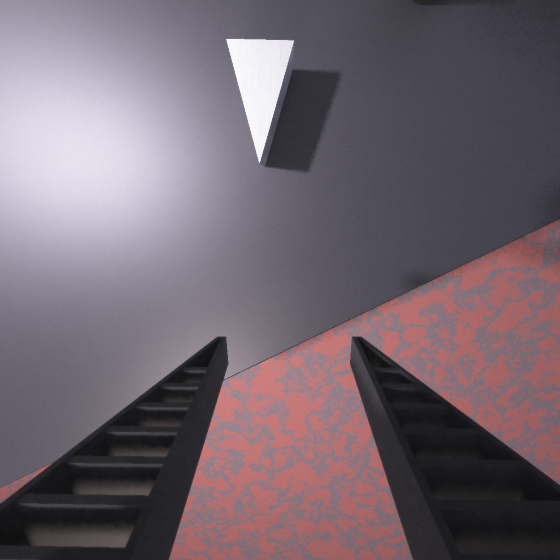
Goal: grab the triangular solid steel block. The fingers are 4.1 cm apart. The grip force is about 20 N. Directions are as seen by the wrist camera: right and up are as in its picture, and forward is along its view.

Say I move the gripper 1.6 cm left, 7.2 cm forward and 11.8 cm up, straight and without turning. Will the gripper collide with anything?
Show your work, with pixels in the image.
Path of the gripper's tip: [288, 350] to [256, 115]
Height above the table: 14.5 cm to 4.0 cm
Nothing is in the way.
Answer: No.

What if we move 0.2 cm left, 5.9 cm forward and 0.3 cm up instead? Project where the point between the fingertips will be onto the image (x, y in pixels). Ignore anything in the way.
[281, 318]

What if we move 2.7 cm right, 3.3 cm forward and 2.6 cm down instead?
[346, 389]
